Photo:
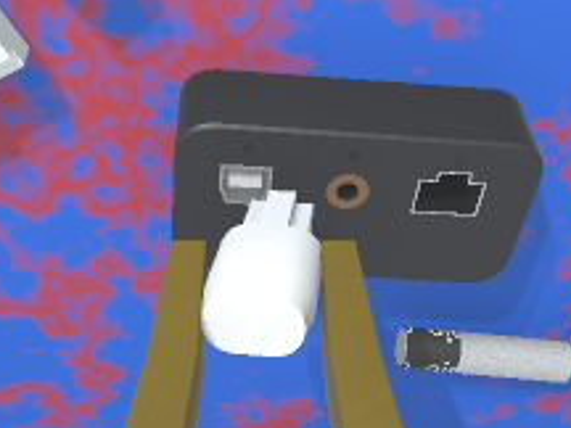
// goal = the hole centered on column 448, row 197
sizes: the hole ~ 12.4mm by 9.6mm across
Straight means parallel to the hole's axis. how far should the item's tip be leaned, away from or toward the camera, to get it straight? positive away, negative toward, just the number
-15°
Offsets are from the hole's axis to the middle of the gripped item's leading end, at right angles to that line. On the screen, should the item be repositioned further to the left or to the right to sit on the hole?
It should be repositioned further to the right.
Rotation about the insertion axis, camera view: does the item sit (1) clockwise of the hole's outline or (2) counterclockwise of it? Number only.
2
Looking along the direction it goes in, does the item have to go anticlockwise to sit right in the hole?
No
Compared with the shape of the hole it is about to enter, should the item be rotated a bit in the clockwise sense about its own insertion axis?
Yes
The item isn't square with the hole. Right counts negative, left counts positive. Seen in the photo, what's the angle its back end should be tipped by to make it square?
-6°
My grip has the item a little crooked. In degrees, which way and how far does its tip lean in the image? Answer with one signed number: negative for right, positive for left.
-6°
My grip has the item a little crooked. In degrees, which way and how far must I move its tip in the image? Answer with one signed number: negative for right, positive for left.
6°
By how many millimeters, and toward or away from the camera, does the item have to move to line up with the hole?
7.1 mm away from the camera.
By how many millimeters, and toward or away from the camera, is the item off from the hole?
7.1 mm toward the camera.
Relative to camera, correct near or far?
Far
